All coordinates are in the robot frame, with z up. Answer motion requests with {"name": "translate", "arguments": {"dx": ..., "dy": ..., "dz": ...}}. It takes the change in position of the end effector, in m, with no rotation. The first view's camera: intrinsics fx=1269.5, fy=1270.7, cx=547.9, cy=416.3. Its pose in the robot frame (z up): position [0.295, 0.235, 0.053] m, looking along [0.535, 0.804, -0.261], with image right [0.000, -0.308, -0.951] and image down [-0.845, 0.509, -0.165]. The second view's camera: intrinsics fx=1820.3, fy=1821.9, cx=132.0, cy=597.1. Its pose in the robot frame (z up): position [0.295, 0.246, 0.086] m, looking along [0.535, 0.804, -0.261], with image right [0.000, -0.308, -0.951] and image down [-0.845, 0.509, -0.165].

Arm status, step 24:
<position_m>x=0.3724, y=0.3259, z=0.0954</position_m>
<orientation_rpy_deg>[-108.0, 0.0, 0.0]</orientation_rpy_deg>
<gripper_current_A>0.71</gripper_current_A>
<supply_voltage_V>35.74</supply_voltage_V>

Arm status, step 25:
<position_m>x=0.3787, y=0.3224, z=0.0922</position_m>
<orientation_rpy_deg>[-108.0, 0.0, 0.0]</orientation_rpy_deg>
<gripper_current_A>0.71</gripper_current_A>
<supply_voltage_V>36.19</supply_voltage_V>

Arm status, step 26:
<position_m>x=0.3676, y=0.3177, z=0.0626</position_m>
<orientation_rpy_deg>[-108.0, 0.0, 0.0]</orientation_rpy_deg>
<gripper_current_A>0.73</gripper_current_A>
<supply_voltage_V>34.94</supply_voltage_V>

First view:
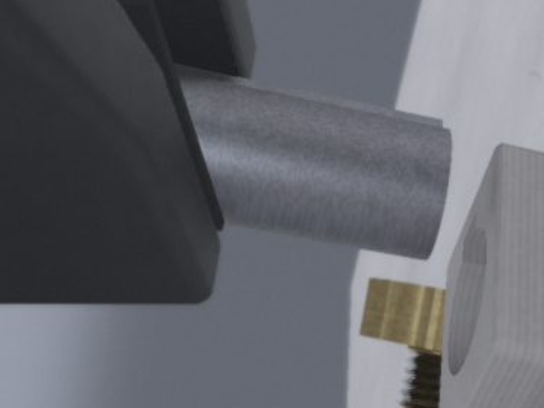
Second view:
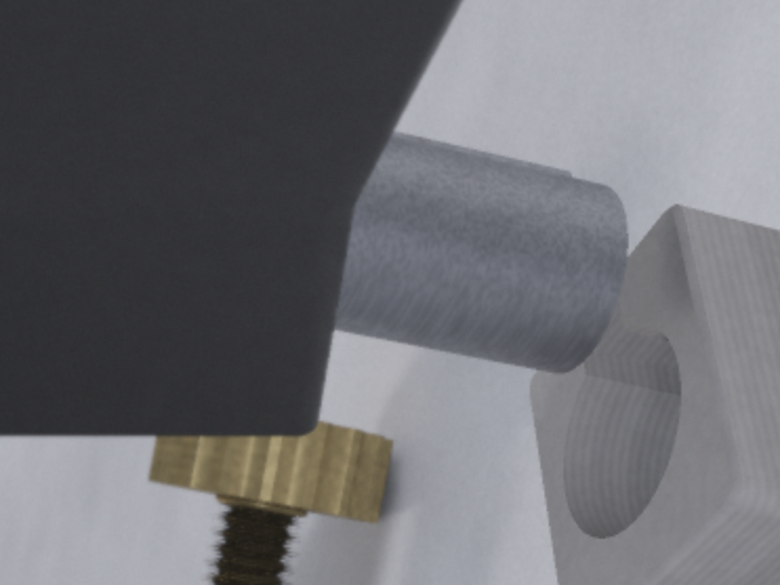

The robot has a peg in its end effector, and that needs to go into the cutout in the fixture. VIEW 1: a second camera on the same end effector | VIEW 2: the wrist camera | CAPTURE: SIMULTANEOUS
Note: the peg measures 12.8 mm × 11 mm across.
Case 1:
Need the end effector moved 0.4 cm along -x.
{"name": "translate", "arguments": {"dx": -0.0040, "dy": 0.0000, "dz": 0.0000}}
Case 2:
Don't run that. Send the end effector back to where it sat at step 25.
{"name": "translate", "arguments": {"dx": 0.0111, "dy": 0.0047, "dz": 0.0296}}
